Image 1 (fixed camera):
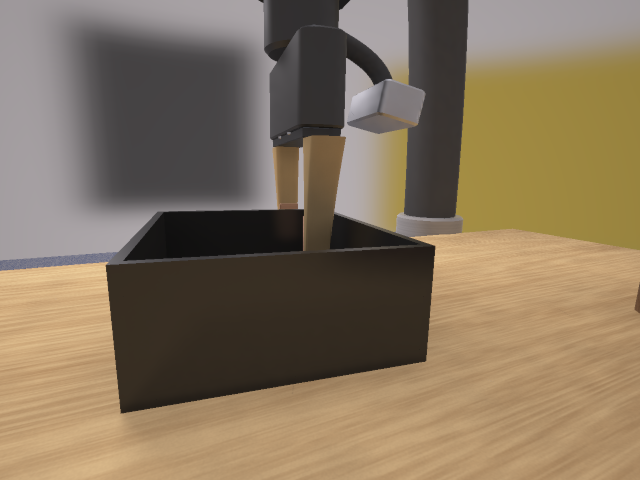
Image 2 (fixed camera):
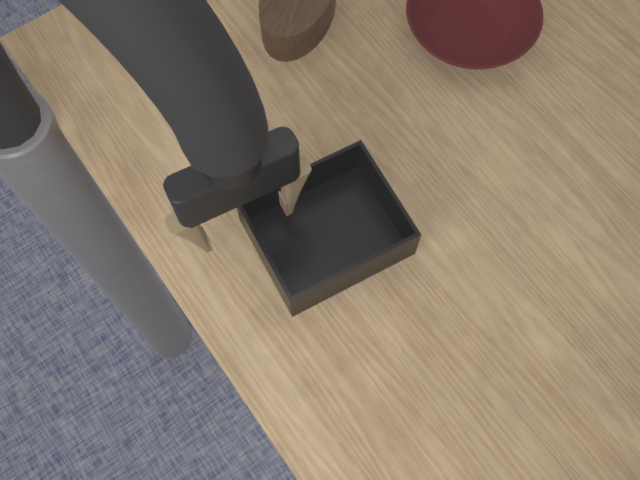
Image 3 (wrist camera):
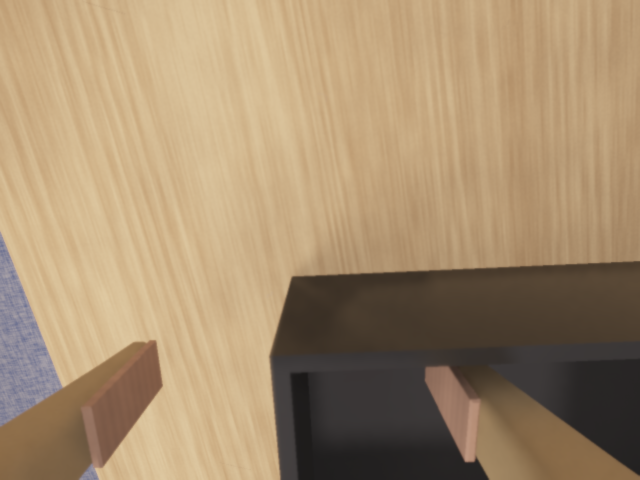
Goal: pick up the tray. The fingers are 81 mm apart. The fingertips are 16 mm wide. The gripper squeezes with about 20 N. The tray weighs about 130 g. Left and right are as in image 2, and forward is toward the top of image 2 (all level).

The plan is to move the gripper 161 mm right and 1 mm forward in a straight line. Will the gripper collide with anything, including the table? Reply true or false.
true
